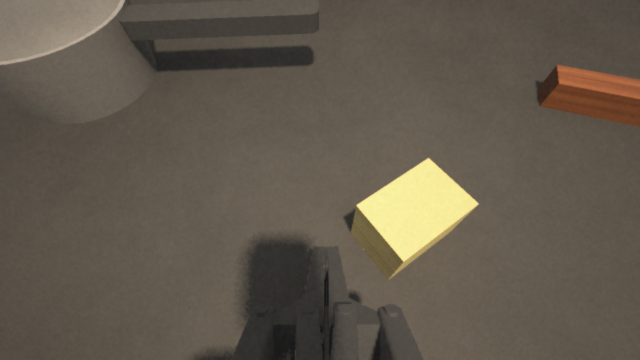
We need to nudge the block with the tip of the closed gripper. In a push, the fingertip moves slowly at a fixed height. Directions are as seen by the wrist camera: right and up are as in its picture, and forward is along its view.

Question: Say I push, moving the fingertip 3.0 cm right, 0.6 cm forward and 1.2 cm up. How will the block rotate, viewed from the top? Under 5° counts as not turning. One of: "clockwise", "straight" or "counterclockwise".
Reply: straight

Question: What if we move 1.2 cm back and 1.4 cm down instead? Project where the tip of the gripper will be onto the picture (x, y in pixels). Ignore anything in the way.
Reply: (326, 301)
